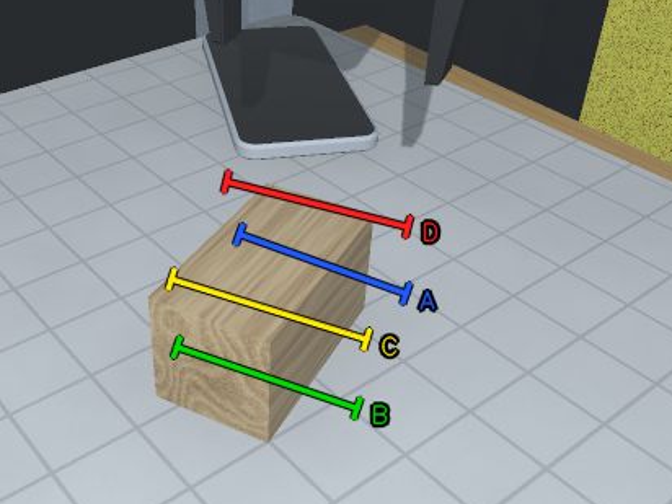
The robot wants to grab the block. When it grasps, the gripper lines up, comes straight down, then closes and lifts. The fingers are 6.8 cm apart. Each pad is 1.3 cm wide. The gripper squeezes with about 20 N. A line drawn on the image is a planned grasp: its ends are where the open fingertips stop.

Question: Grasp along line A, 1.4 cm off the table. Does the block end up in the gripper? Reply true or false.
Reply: true
